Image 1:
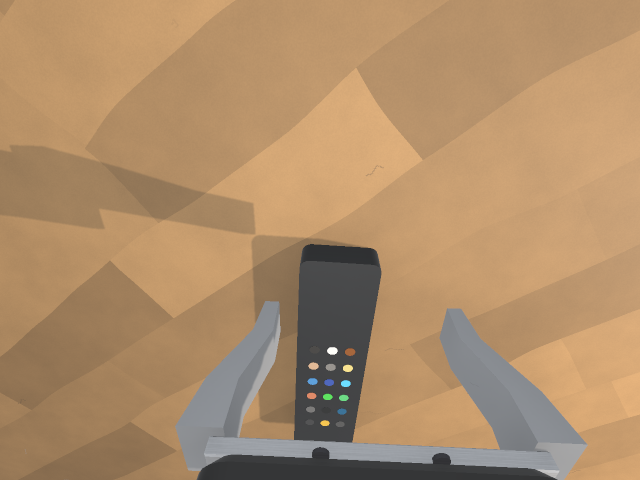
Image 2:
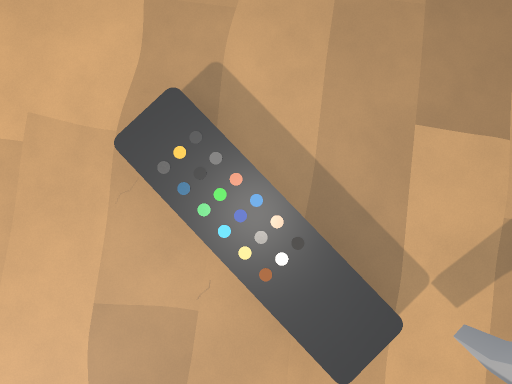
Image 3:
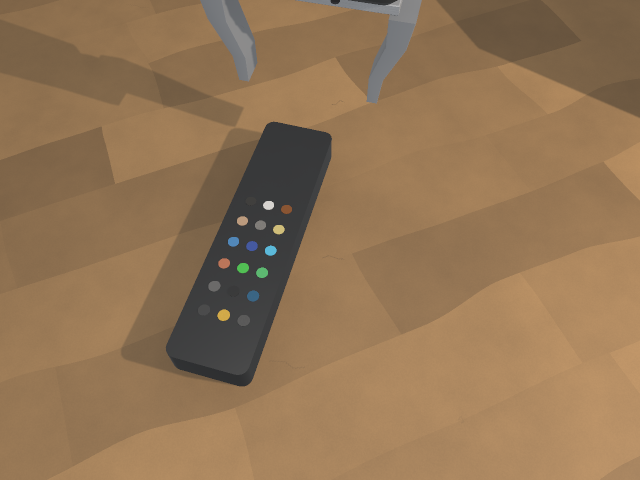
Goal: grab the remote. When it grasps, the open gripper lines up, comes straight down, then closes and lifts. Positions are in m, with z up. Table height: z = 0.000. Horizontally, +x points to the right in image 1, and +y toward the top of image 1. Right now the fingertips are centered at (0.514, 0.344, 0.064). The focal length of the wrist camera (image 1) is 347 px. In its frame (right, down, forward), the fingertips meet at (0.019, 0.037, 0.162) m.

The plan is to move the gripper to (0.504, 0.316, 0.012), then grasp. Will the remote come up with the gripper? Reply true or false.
true

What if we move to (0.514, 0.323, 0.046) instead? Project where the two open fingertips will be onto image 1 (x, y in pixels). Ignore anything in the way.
(286, 324) and (426, 329)

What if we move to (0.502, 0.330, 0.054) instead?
(261, 324) and (409, 330)

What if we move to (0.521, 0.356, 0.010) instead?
(302, 238) and (432, 243)

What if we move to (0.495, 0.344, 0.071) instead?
(234, 326) and (403, 333)

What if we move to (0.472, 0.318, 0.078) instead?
(190, 377) and (351, 384)

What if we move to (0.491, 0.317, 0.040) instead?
(248, 323) and (381, 328)

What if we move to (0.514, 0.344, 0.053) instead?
(282, 301) and (436, 308)
